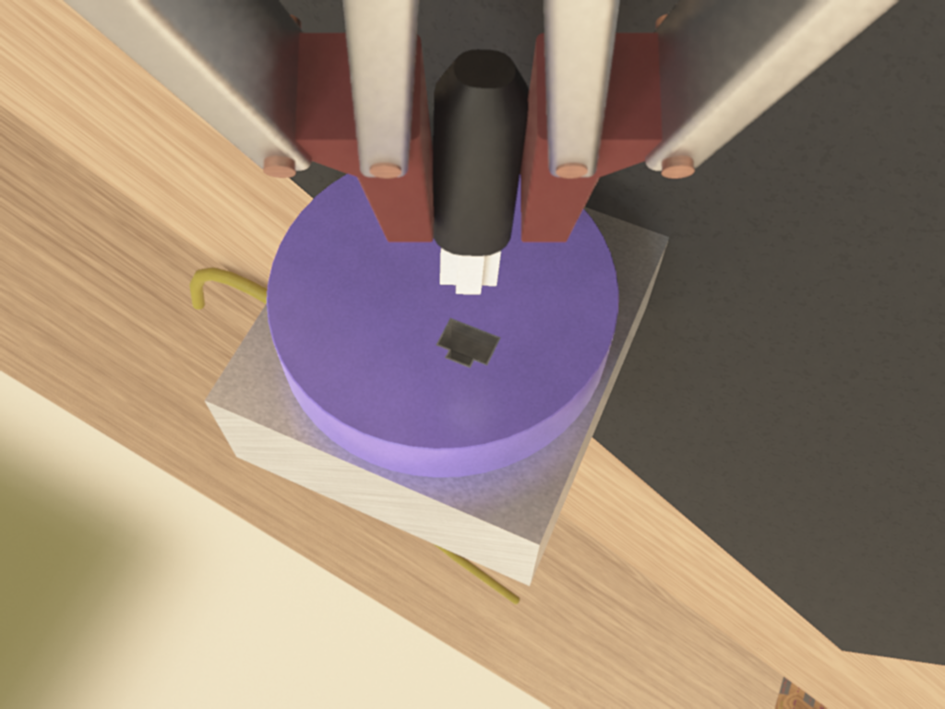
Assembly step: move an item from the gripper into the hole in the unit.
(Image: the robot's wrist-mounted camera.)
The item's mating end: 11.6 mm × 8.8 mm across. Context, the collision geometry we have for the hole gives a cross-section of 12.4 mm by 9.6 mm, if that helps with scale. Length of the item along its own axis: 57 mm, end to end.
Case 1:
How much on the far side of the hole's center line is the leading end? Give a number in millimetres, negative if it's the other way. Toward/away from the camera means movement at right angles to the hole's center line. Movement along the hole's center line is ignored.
1.2

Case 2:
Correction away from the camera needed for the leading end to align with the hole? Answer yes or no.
no

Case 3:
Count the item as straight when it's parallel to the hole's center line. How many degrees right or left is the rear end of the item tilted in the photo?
2° right.

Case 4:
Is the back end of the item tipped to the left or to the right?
right

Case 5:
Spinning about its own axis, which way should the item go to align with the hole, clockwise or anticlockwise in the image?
It should go clockwise.

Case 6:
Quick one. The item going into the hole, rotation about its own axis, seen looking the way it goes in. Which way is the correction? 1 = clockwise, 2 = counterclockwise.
1

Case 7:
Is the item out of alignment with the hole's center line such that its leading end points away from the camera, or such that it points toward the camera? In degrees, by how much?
toward, 1 degree
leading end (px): x=468, y=272
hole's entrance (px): x=468, y=341
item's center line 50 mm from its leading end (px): x=482, y=100
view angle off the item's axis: 34 degrees
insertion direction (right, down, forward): [-0.01, 0.47, 0.89]
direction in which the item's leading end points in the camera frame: [-0.05, 0.48, 0.87]
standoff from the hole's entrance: 28.1 mm
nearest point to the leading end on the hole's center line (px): x=468, y=277
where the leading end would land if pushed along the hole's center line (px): x=467, y=337
